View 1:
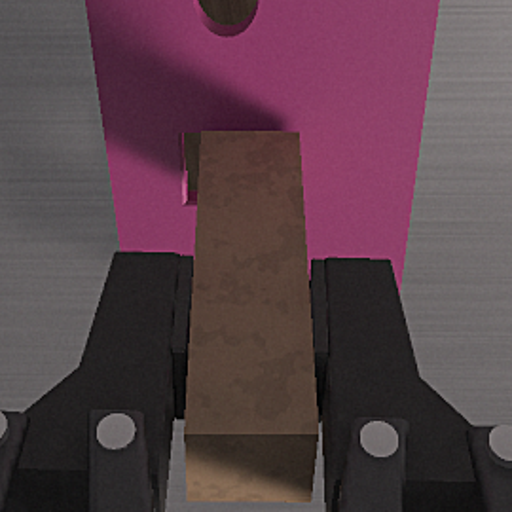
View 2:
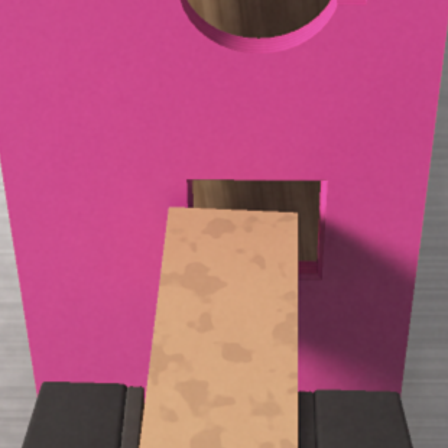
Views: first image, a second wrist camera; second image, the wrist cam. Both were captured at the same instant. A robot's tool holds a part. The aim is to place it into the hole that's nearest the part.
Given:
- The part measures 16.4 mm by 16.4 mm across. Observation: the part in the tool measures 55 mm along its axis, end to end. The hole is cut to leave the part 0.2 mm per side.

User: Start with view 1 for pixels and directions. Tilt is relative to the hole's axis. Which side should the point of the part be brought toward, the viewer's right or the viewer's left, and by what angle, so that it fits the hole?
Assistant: The viewer's right, 2°
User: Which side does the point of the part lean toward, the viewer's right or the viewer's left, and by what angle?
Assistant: The viewer's left, 2°
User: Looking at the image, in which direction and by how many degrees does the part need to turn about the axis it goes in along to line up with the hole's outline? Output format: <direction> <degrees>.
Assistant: counterclockwise 2
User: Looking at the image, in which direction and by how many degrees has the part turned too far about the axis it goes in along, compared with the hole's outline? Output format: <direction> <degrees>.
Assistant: clockwise 2
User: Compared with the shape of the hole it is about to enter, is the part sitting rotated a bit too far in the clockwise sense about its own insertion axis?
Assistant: Yes
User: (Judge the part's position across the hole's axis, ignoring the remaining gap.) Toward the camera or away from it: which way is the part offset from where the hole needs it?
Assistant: Toward
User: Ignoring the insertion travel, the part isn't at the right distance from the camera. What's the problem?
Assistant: It's too close to the camera.
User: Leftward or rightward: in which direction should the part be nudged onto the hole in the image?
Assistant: Leftward
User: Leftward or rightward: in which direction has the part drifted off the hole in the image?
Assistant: Rightward
